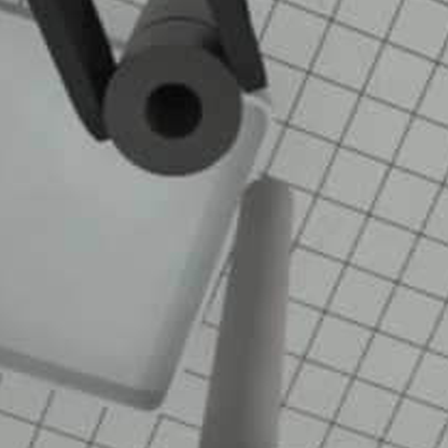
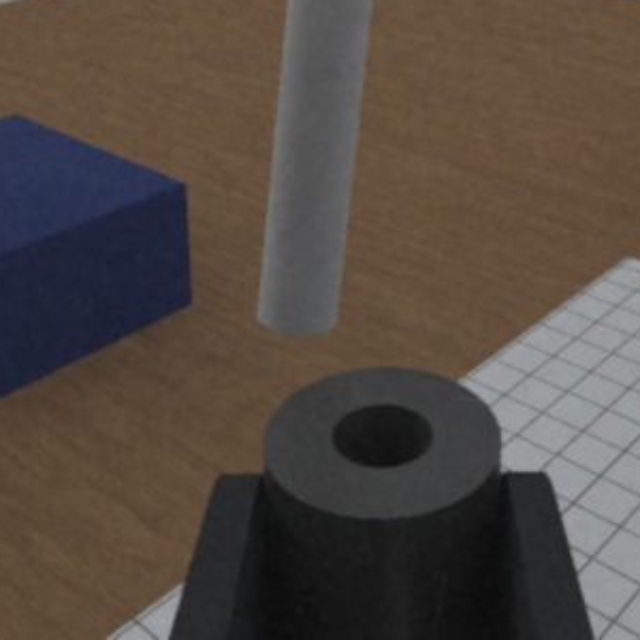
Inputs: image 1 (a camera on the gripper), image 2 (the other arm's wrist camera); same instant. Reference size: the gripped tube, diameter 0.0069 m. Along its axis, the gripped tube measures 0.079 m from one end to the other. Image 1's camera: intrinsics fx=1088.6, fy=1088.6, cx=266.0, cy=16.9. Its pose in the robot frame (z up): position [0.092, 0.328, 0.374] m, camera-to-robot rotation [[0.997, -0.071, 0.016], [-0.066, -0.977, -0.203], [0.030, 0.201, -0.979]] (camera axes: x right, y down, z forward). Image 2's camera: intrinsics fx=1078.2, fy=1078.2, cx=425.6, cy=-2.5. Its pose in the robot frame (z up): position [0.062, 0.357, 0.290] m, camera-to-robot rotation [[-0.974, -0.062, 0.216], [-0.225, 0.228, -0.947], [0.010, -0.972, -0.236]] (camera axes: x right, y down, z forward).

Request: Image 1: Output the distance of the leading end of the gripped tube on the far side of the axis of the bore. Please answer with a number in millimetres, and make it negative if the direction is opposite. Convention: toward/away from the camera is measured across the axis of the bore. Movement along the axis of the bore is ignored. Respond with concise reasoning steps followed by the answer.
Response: Image 1: tip at (267, 201), bore at (173, 110)
Image 2: tip at (297, 316), bore at (382, 434)
Let g be the gap along the axis, d the offset away from image 1's camera, and s the offset to the right in image 1
s ≈ 12.6 mm
In image 1 it looks 9.2 mm out along the axis: 0.29 g + 0.95 d - 0.15 s = 9.2
In image 2 it looks 9.7 mm out along the axis: 0.81 g + 0.54 d + 0.22 s = 9.7
Solving: g = 1.0 mm, d = 11.4 mm
So: +11.4
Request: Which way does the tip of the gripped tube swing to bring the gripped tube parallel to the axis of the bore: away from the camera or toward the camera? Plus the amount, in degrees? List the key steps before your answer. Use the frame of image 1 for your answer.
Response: If it were straight, the gripped tube would be seen about 21° from end-on
It's seen about 27° from end-on
Its rear end leans 27 - 21 = 6° away from the camera, so its tip points toward the camera
So: 6 degrees away
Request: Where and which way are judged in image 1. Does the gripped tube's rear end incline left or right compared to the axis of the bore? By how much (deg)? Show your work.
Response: Tip at (267, 201)
30 mm back along its center line: (252, 333)
If it were straight, that would be at (276, 307)
The difference has a component of 23.3 px left
At about 9.72 px/mm, that's 23.3 / 9.72 = 2.4 mm
Its rear end leans asin(2.4 / 30) = 5° that way, so its tip points right
So: 5 degrees left
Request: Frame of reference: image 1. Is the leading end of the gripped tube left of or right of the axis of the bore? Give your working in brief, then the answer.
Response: Tip at (267, 201), bore at (173, 110)
Gap along the axis ≈ 1.0 mm
Pushed straight in, it lands at (267, 198)
Its miss has a component of 97.4 px right
Scale that way ≈ 7.75 px/mm
Offset = 97.4 / 7.75 = 12.6 mm
So: Right
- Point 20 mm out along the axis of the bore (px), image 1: (163, 162)
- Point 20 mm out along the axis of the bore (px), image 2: (382, 185)
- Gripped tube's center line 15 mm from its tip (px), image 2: (314, 153)
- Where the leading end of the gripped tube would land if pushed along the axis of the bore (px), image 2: (297, 327)
